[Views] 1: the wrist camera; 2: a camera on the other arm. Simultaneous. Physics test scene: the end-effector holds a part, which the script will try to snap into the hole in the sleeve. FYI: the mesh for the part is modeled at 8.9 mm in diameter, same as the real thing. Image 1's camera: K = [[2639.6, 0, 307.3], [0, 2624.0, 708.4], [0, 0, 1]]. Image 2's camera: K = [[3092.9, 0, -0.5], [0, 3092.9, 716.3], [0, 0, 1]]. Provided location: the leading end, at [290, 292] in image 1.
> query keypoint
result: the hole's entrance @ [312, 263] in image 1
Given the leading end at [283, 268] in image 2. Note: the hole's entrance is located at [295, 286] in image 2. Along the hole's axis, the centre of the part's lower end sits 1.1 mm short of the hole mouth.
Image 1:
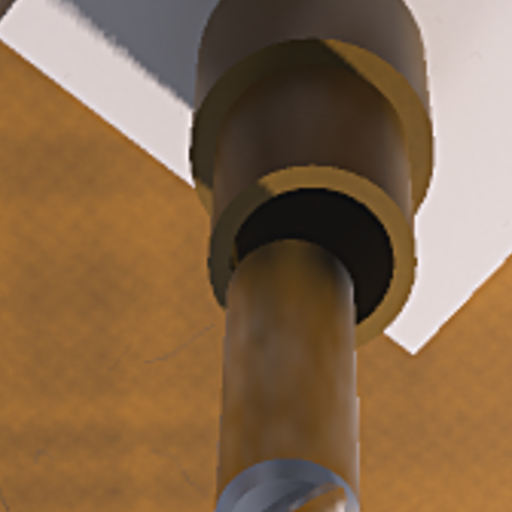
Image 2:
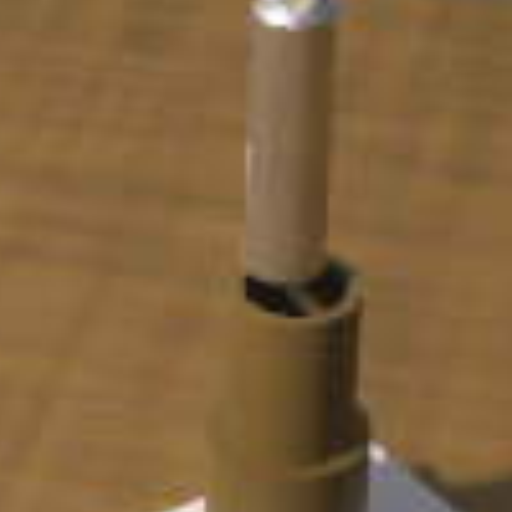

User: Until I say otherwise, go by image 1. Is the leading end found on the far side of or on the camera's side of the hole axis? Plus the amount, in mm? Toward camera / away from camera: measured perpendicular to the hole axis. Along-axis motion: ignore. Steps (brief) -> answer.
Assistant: Image 1: leading end at [290, 292], hole at [312, 263]
Image 2: leading end at [283, 268], hole at [295, 286]
Let g be the gap along the axis, d the offset away from image 1's camera, and s the offset to the right in image 1
s ≈ -1.5 mm
In image 1 it looks 2.0 mm out along the axis: 0.42 g + 0.91 d + 0.01 s = 2.0
In image 2 it looks 1.9 mm out along the axis: 0.83 g + 0.13 d - 0.55 s = 1.9
Solving: g = 1.0 mm, d = 1.7 mm
Final answer: far side, 1.7 mm
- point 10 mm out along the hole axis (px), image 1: [312, 327]
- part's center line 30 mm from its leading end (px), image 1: [288, 506]
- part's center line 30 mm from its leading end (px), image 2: [294, 22]
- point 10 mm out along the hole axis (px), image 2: [299, 208]
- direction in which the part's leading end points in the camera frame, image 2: [0.03, 0.74, 0.67]
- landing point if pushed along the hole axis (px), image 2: [283, 276]
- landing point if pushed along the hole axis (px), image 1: [290, 285]
